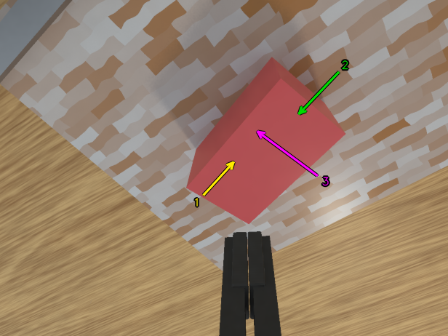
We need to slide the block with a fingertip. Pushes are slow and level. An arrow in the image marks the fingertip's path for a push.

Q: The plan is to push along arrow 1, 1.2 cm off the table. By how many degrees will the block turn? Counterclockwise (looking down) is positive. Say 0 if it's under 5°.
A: 0
